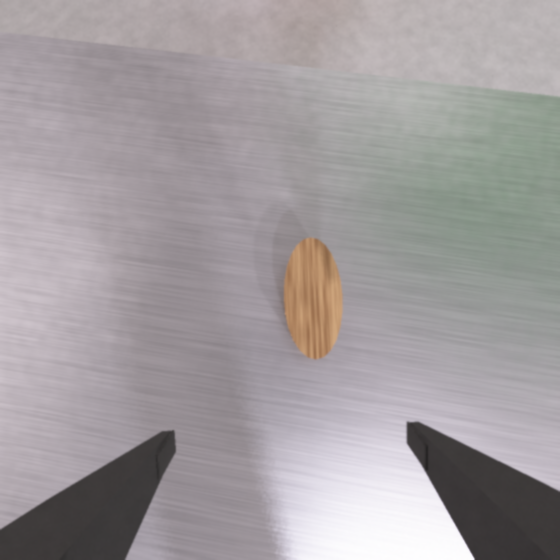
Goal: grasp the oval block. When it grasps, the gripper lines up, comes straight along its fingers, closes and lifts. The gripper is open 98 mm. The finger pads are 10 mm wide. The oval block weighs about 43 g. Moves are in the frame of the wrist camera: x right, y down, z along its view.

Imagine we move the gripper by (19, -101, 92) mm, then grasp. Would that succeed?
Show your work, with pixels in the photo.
Open fingertips: (246, 236) and (376, 230)
Their height above the table: 18 mm
Way in: clear.
The fingers overlap it by 10 mm from their tips.
They meet a corner or a slope.
That's too steep for friction to hold.
Answer: No.
